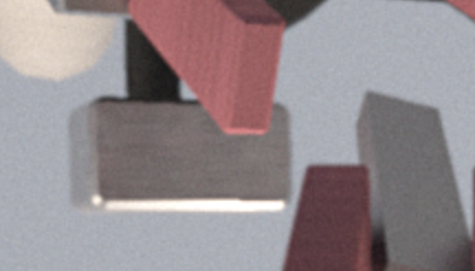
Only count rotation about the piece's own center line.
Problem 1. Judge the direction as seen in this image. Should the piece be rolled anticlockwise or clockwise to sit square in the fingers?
anticlockwise
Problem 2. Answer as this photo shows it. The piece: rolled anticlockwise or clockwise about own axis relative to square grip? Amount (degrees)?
18 deg clockwise
